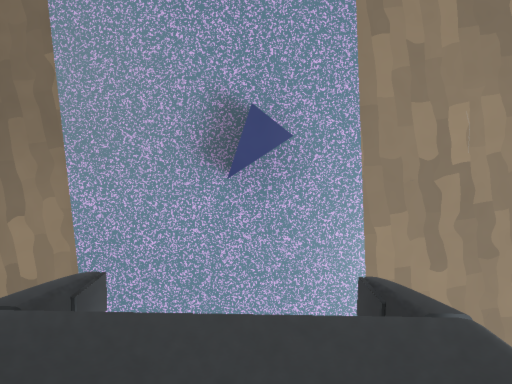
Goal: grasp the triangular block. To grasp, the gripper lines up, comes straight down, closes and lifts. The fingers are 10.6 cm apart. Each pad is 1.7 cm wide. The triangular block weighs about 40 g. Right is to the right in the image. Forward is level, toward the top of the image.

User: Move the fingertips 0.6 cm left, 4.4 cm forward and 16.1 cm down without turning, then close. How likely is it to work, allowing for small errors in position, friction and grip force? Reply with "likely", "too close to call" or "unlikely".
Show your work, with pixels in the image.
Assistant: Open fingertips: (172, 171) and (297, 174)
Their height above the table: 0.5 cm
Way in: clear.
The fingers overlap it by 3.5 cm from their tips.
Width at the pads: 2.0 cm
Once gripped, the pads press on it about 20° from head-on.
Weight: about 40 g
Center of mass: (256, 140), 2.9 cm horizontally from the middle of where it's gripped
The pads can hold that.
Answer: likely
